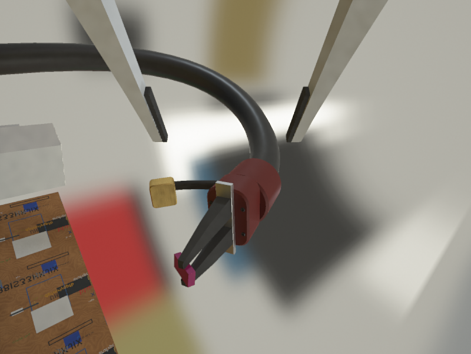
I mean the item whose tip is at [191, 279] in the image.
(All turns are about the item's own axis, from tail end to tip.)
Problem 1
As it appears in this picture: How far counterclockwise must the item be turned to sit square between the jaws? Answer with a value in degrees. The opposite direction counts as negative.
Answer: 9
